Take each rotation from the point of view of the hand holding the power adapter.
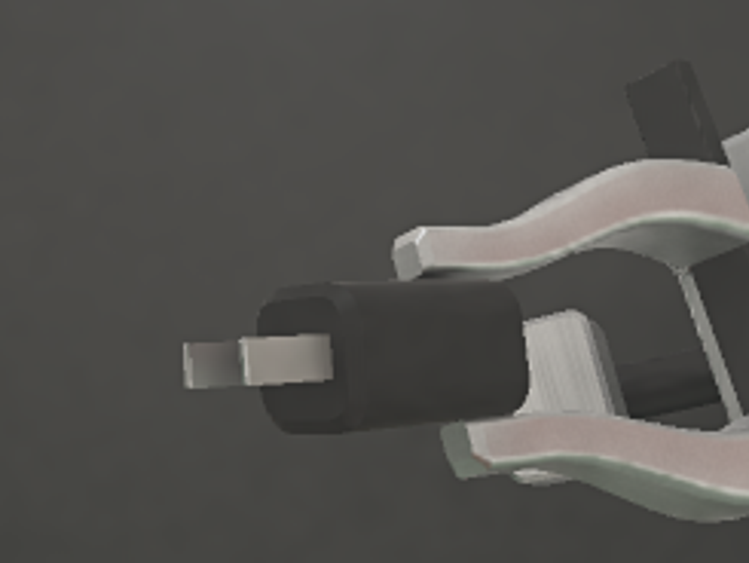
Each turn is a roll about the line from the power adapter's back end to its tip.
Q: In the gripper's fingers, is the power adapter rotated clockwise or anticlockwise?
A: Anticlockwise
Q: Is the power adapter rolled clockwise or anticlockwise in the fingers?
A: Anticlockwise
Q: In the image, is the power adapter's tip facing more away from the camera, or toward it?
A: Toward
